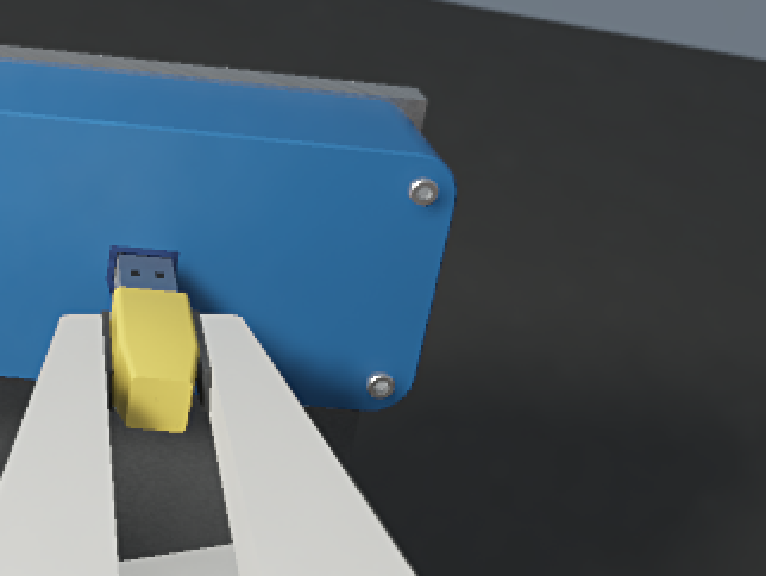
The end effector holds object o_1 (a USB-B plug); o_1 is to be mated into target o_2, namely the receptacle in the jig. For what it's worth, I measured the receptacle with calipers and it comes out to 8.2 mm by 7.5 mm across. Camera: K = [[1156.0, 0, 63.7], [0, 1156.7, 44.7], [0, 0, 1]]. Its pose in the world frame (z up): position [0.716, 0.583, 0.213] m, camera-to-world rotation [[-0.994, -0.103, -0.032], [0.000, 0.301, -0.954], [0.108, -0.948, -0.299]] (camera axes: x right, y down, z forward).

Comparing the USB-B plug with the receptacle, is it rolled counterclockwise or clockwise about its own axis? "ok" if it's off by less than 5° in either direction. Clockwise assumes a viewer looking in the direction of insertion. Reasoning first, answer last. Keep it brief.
Across its tip, its midline runs from (114, 274) to (168, 279)
Matched to the receptacle, that would run from (114, 274) to (168, 279)
So it's rolled about 0°
Final answer: ok
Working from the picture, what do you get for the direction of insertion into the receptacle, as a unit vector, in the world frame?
[0.00, -1.00, 0.00]
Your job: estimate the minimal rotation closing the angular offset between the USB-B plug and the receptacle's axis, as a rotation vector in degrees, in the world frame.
[0, 0, 0]
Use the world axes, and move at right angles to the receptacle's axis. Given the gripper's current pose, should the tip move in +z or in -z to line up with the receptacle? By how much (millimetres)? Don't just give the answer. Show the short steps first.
Move right ≈ -0.1 mm, along [-0.97, 0.00, 0.24]
Move away from the camera ≈ 0.1 mm, along [-0.24, 0.00, -0.97]
z: -0.1 × 0.24 + 0.1 × -0.97 = -0.1 mm
Final answer: -z, 0.1 mm
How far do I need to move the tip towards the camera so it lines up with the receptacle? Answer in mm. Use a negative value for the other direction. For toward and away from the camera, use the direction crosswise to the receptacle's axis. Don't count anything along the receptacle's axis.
-0.1
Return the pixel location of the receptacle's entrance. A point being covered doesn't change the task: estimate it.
(140, 277)
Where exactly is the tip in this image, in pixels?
(141, 277)
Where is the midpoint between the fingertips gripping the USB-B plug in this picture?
(149, 329)
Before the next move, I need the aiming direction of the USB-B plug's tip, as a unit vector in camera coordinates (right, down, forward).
[0.00, -0.30, 0.95]
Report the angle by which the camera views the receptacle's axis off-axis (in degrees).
29°
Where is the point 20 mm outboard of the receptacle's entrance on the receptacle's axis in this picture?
(150, 351)
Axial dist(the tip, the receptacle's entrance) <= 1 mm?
yes
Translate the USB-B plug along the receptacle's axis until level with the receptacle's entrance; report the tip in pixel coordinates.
(141, 276)
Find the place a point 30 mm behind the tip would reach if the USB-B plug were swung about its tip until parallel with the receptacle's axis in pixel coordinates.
(156, 396)
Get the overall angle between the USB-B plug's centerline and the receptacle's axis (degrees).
0°
